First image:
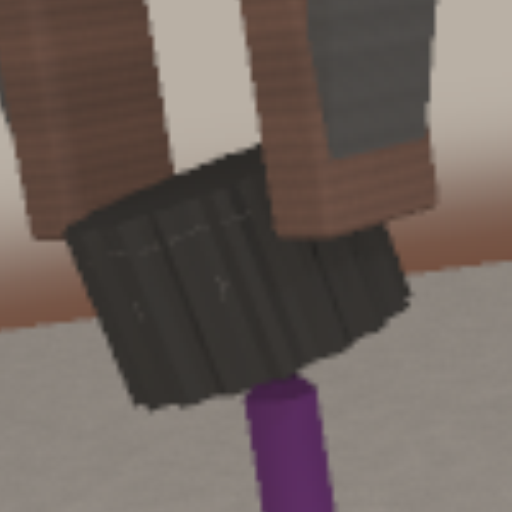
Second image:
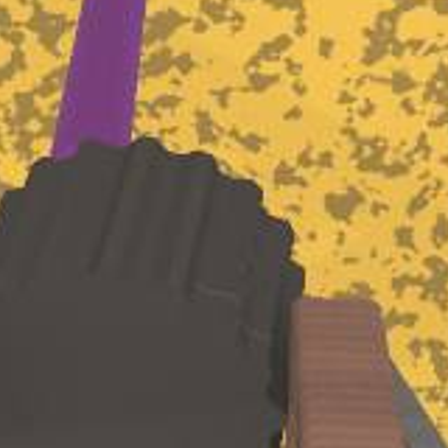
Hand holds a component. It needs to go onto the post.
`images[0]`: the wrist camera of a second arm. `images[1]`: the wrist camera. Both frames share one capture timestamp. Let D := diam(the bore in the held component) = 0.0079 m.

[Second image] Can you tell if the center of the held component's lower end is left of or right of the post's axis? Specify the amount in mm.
Right, 6.4 mm
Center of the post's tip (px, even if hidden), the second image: [85, 185]
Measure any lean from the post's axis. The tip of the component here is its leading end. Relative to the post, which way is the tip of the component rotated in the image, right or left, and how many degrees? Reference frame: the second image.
Right, 6 degrees
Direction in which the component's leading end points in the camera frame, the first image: [0.34, 0.92, 0.22]
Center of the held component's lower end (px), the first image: [272, 346]
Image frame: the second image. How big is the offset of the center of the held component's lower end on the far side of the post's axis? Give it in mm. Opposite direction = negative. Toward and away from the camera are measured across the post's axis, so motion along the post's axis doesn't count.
+4.8
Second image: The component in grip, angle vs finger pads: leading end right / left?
Right
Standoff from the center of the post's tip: 5.1 mm
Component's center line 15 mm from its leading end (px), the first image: [216, 203]
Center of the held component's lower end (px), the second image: [145, 267]
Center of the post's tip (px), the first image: [278, 379]
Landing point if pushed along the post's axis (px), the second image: [147, 239]
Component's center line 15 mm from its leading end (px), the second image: [114, 385]
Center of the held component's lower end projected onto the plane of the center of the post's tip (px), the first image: [280, 396]
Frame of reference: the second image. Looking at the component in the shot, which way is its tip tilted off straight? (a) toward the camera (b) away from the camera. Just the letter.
a
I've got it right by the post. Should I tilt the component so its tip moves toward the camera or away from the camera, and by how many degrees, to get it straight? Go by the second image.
Tip away from the camera, 10°
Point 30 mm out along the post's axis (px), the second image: [54, 374]
